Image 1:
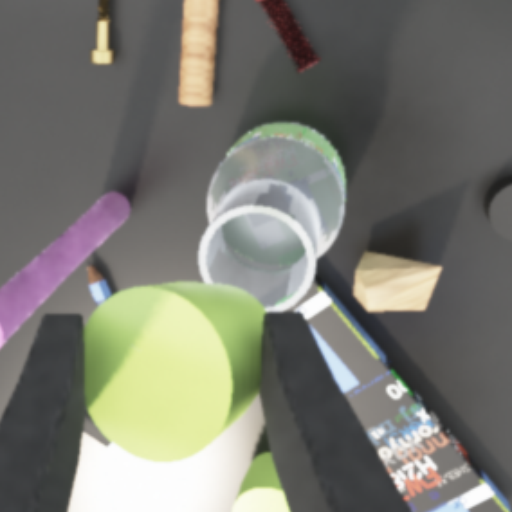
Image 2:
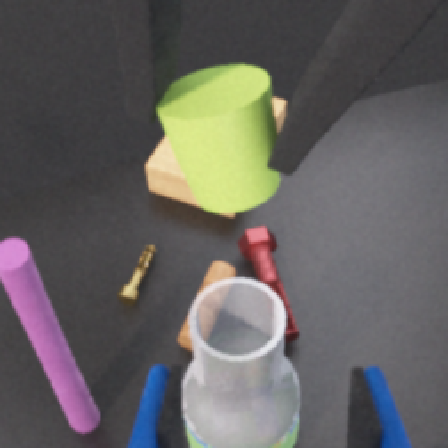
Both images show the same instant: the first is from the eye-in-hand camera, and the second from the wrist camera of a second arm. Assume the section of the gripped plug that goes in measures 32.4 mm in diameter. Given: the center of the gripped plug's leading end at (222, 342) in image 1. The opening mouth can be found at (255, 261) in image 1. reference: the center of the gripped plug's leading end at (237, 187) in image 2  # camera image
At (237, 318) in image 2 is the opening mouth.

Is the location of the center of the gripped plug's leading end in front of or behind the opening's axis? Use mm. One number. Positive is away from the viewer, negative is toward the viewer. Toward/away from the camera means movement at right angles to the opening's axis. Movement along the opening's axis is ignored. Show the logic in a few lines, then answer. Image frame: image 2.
Image 2: leading end at (237, 187), opening at (237, 318)
Image 1: leading end at (222, 342), opening at (255, 261)
Let g be the gap along the axis, d the offset away from image 2's camera, and s the offset to the right in image 2
s ≈ 1.8 mm
In image 2 it looks 41.6 mm out along the axis: 0.52 g + 0.86 d = 41.6
In image 1 it looks 20.4 mm out along the axis: 0.35 g - 0.78 d - 0.52 s = 20.4
Solving: g = 71.9 mm, d = 4.9 mm
=> 4.9
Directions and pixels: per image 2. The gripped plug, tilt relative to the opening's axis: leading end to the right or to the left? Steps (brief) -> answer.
Leading end at (237, 187)
30 mm back along its center line: (216, 105)
If it were straight, that would be at (235, 121)
The difference has a component of 18.9 px to the left
At about 3.42 px/mm, that's 18.9 / 3.42 = 5.5 mm
Its rear end leans asin(5.5 / 30) = 11° that way, so its leading end points to the right
=> Right
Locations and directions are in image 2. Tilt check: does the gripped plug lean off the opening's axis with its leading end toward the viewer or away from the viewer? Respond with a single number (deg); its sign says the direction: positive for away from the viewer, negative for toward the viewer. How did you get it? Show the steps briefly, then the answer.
If it were straight, the gripped plug would be seen about 40° from end-on
It's seen about 58° from end-on
Its rear end leans 58 - 40 = 18° away from the viewer, so its leading end points toward the viewer
=> -18
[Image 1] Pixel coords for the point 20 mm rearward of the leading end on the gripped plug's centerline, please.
(184, 359)
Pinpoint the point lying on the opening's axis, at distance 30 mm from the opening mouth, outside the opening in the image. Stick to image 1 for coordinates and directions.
(244, 296)
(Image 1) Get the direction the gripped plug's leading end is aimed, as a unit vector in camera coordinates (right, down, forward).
[0.50, -0.03, 0.86]
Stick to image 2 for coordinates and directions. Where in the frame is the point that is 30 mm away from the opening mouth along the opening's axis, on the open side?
(235, 274)
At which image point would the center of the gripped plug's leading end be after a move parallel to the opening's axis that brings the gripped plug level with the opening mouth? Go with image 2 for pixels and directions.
(241, 306)
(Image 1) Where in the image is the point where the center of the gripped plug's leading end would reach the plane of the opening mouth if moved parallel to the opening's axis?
(256, 245)
